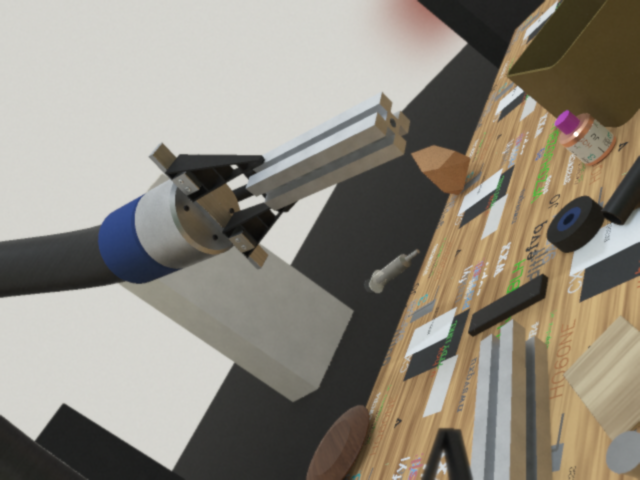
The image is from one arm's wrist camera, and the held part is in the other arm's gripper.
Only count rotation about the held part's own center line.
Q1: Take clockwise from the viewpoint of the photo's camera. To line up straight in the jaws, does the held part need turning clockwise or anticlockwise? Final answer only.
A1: Clockwise
